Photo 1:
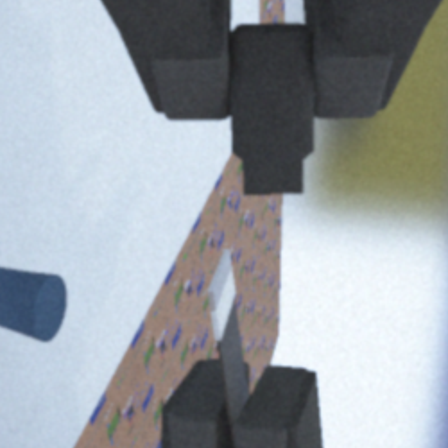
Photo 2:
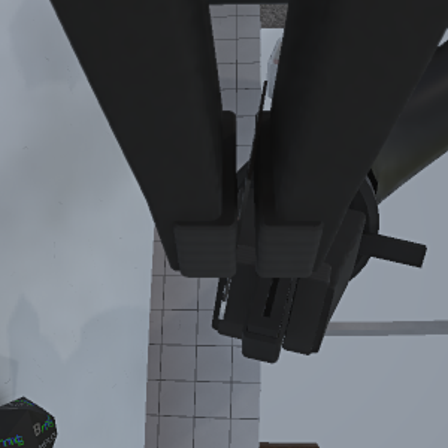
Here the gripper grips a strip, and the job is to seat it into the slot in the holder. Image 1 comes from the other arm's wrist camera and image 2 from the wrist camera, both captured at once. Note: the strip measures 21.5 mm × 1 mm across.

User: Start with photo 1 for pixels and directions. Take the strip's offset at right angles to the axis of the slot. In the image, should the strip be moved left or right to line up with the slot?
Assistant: Right
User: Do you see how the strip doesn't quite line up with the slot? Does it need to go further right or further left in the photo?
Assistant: It needs to go further right.
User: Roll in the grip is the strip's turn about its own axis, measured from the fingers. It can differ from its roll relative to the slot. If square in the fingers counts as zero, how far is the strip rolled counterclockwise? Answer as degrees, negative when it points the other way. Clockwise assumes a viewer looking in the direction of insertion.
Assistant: -9
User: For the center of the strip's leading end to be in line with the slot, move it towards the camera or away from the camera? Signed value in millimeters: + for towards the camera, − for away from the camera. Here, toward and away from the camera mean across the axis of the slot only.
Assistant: 13.7
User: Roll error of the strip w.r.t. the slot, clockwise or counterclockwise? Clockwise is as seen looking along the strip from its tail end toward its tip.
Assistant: counterclockwise
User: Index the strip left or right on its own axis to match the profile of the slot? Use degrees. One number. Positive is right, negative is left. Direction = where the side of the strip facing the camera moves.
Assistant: 5
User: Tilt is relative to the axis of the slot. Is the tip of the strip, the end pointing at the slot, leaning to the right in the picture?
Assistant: No
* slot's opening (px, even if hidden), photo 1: (271, 171)
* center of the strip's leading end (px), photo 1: (219, 268)
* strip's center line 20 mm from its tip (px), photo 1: (232, 358)
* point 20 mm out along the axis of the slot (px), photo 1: (272, 284)
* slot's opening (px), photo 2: (275, 281)
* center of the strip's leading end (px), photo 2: (228, 277)
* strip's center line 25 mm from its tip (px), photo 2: (239, 221)
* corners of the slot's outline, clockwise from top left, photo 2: (280, 247), (286, 248), (269, 317), (262, 315)
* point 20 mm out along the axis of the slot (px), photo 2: (280, 244)
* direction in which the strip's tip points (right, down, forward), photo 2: [-0.05, 0.48, 0.87]
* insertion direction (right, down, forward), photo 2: [0.05, 0.51, 0.86]
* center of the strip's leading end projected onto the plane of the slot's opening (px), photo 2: (229, 315)
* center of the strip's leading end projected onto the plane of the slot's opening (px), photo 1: (215, 155)
